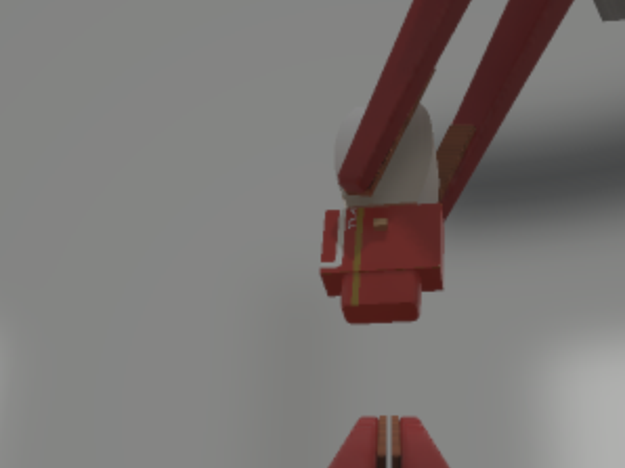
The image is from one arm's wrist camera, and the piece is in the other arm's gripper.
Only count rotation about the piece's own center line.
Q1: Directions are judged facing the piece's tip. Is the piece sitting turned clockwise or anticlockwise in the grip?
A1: clockwise

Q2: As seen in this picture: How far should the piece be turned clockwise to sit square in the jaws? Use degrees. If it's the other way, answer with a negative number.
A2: -23

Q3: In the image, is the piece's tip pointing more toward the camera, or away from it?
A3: toward

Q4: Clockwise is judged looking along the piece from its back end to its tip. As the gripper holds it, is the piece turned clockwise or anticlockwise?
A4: anticlockwise

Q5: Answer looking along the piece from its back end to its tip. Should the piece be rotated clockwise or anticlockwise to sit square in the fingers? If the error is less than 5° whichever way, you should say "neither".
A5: clockwise
